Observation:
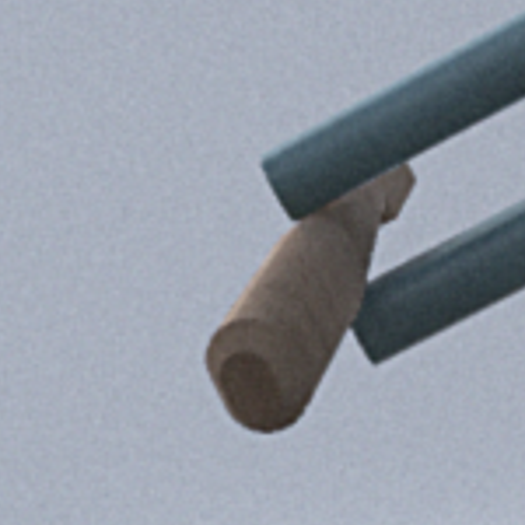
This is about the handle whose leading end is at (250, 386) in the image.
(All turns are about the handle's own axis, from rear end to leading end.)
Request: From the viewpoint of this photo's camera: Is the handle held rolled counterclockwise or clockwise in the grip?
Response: Clockwise
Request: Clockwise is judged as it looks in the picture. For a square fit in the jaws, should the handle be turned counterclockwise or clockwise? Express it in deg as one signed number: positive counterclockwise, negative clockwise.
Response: 4
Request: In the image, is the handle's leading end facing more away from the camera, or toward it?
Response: Toward
